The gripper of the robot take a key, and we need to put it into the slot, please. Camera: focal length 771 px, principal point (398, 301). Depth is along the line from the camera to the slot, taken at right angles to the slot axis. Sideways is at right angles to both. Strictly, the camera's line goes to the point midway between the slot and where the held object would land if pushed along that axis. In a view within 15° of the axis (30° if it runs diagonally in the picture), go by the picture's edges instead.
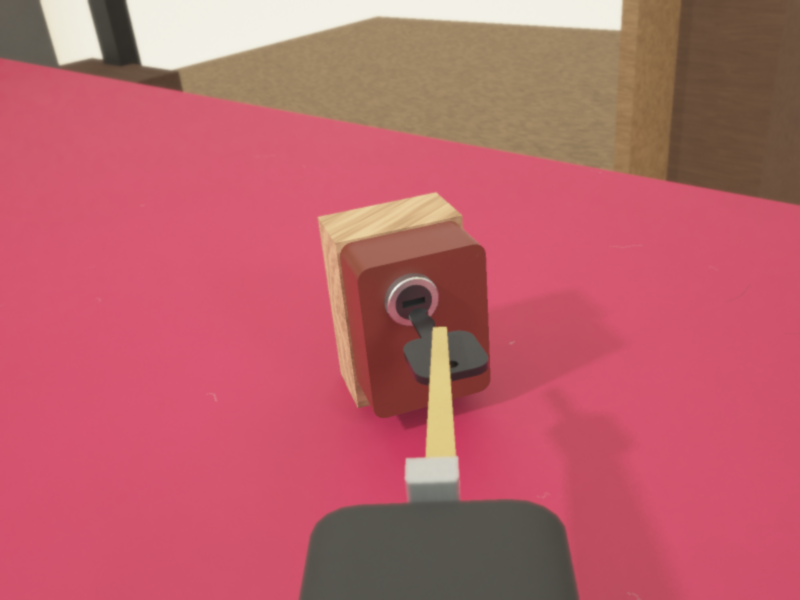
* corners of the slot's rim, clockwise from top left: (402, 301), (424, 296), (425, 302), (402, 308)
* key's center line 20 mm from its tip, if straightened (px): (438, 338)
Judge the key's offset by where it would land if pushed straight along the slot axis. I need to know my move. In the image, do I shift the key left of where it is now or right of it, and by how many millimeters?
Right of it, 1 mm
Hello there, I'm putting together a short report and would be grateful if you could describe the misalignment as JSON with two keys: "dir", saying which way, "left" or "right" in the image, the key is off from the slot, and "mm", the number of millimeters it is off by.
{"dir": "left", "mm": 1}
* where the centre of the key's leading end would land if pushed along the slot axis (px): (411, 303)
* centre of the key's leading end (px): (417, 310)
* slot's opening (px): (413, 302)
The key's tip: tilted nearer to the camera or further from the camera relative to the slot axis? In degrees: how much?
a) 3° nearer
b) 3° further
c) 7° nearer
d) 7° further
b
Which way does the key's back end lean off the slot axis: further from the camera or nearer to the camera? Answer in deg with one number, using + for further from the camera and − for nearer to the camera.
-3
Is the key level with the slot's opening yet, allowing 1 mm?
no
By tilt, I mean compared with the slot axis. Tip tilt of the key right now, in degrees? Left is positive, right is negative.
-3°
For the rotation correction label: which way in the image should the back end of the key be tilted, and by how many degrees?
Right, 3°
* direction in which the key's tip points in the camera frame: [-0.24, -0.43, 0.87]
